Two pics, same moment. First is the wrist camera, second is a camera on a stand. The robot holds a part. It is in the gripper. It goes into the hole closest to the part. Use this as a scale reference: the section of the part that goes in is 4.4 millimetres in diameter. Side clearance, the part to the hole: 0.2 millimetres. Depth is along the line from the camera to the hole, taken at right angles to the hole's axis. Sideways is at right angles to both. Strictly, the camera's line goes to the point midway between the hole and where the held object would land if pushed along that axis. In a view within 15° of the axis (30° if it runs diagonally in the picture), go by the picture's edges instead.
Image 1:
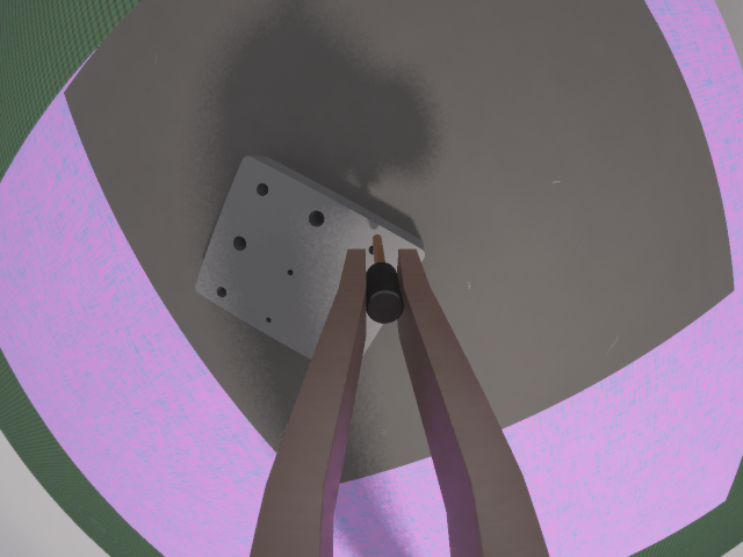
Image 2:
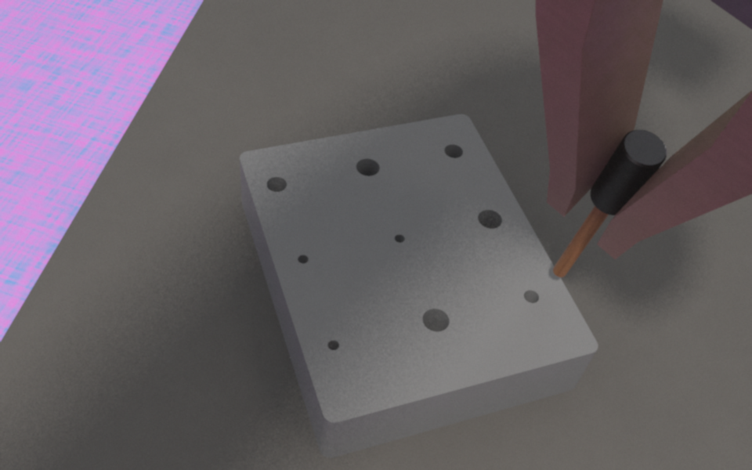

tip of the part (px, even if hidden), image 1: [377, 238]
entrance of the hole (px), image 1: [373, 250]
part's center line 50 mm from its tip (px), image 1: [382, 283]
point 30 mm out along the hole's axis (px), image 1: [365, 266]
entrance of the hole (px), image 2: [531, 296]
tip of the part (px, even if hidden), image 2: [559, 271]
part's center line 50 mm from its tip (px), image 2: [618, 185]
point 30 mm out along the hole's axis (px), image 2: [556, 237]
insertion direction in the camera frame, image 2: [-0.09, 0.62, 0.78]
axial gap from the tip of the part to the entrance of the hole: 9 mm
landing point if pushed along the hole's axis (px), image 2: [552, 287]
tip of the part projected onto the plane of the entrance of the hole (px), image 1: [378, 235]
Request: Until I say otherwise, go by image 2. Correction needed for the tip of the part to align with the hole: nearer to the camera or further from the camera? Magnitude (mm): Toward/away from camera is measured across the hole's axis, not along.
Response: nearer, 7 mm
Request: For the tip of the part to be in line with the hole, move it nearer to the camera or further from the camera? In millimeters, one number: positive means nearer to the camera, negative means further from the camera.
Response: 7
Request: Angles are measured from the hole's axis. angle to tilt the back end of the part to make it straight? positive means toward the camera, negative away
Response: -8.2°
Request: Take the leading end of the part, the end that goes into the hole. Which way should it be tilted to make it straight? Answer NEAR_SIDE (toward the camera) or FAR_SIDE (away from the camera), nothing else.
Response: NEAR_SIDE
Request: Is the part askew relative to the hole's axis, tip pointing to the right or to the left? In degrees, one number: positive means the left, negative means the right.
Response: 5.3
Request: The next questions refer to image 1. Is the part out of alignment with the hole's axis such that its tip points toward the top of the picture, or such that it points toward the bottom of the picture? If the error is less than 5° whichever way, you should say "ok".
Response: up
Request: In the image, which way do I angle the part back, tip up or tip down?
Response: Tip down
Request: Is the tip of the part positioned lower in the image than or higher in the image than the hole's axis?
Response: higher
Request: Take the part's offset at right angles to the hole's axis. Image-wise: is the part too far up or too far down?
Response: Too far up
